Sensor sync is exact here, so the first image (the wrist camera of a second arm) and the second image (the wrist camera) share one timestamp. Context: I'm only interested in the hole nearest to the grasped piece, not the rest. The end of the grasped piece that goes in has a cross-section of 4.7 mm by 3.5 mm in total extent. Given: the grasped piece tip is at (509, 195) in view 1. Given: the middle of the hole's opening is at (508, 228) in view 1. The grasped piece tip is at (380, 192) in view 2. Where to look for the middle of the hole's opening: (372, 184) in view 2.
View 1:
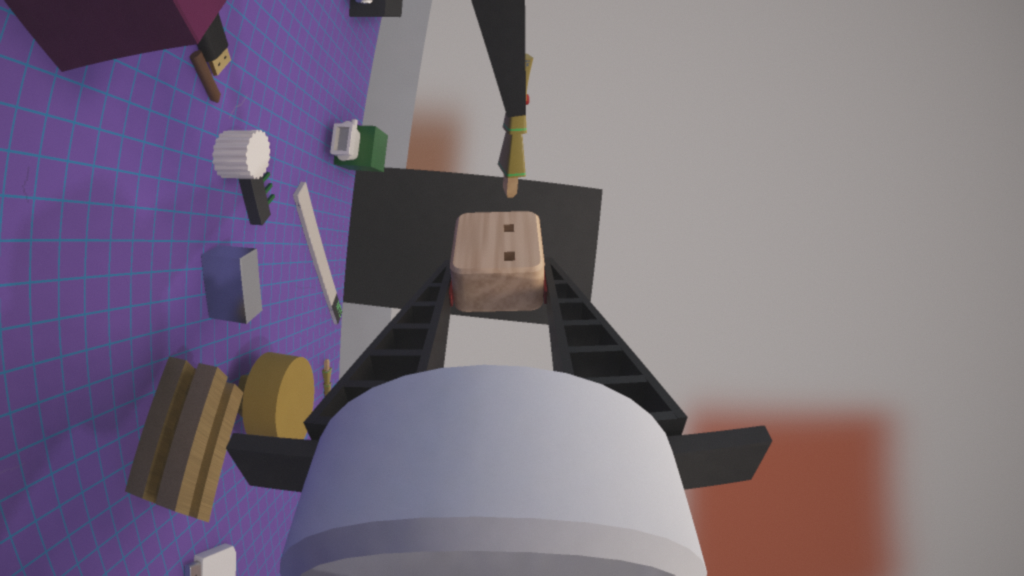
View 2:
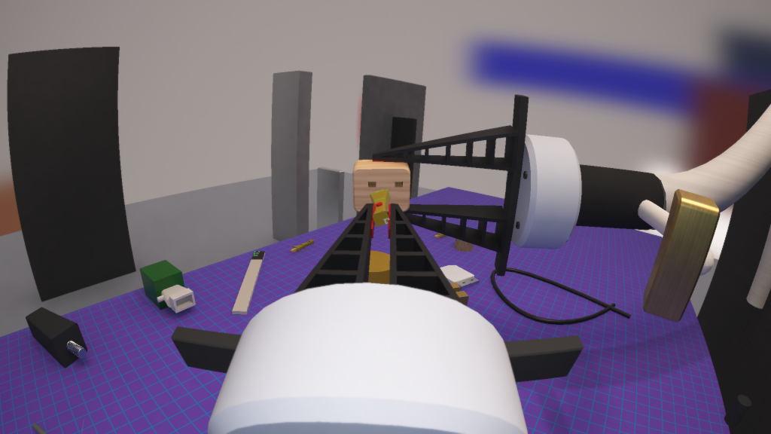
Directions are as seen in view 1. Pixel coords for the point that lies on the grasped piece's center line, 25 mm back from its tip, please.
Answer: (514, 126)
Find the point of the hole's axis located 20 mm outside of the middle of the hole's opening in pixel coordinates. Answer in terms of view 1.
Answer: (507, 179)
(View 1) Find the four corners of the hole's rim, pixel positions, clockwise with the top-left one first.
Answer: (503, 224), (514, 224), (514, 231), (503, 232)
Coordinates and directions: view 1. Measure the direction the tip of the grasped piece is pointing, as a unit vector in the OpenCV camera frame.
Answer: [-0.06, 0.75, 0.66]
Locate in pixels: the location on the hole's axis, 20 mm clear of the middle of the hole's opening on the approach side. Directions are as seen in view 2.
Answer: (371, 195)
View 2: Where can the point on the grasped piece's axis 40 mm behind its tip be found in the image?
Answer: (381, 213)
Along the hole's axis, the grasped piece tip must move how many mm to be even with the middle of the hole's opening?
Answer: 16.4 mm
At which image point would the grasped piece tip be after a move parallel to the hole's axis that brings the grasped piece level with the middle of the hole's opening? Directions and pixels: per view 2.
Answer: (379, 183)
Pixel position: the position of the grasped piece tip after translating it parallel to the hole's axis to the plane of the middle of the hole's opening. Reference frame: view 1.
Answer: (510, 235)
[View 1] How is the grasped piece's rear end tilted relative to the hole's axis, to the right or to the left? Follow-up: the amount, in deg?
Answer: Right, 5.0 degrees
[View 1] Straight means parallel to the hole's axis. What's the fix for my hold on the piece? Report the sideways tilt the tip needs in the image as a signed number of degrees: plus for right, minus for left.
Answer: 5.0°
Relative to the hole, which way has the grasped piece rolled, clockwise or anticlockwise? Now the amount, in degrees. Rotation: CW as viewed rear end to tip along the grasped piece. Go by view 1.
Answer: Unclear from this view: probably between 9.0 degrees clockwise and 23.0 degrees anticlockwise. A closer look or another angle would help.
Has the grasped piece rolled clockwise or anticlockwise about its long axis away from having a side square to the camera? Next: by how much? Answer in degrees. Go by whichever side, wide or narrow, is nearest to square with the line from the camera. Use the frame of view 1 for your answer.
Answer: Unclear from this view: probably between 8.0 degrees clockwise and 25.0 degrees anticlockwise. I'd look again from closer, or from another side.
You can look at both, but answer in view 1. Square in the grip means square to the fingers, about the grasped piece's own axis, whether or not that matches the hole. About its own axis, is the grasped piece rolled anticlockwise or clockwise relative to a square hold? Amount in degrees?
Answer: Hard to tell from this view: somewhere between 2.0 degrees clockwise and 30.0 degrees anticlockwise. I'd look again from closer, or from another side.
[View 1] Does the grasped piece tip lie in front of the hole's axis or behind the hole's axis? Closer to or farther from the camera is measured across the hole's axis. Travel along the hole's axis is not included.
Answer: In front
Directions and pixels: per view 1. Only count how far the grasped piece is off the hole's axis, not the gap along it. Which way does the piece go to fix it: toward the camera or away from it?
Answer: Away from the camera, 4.9 mm.
